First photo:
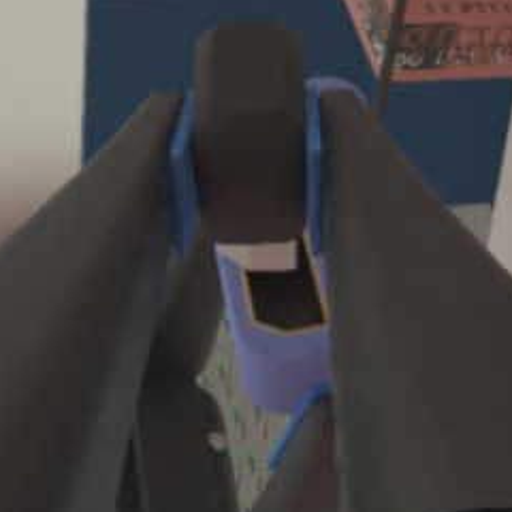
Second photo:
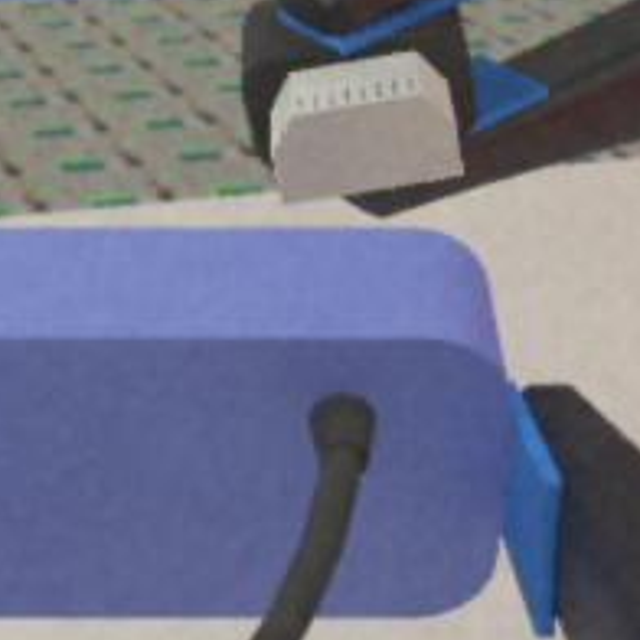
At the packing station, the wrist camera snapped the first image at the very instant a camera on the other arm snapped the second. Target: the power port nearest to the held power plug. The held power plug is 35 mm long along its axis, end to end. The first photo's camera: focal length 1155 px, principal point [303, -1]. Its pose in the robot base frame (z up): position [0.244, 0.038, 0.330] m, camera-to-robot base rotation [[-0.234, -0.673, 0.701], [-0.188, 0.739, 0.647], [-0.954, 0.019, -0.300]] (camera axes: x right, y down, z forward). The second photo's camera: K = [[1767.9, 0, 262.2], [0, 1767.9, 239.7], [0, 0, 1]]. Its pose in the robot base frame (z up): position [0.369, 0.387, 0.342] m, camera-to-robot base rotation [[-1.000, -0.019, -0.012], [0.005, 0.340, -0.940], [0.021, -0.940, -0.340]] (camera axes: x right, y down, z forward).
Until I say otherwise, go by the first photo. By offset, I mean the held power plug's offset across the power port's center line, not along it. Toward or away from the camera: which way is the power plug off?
Toward the camera
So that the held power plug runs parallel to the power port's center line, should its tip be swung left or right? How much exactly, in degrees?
0°
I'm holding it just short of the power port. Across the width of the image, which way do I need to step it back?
To the right.
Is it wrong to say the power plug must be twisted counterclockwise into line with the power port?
No
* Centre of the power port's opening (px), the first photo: [280, 277]
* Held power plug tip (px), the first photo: [257, 212]
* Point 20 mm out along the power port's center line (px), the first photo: [276, 213]
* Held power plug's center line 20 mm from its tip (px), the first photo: [252, 134]
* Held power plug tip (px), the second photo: [364, 148]
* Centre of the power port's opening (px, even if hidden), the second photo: [334, 304]
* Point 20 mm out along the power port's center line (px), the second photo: [328, 207]
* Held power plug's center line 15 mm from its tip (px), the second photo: [358, 90]
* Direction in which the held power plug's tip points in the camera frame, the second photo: [0.00, 0.53, -0.85]
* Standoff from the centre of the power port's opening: 27.2 mm
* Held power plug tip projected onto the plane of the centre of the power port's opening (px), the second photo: [377, 273]
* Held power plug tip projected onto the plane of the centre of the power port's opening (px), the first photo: [264, 302]
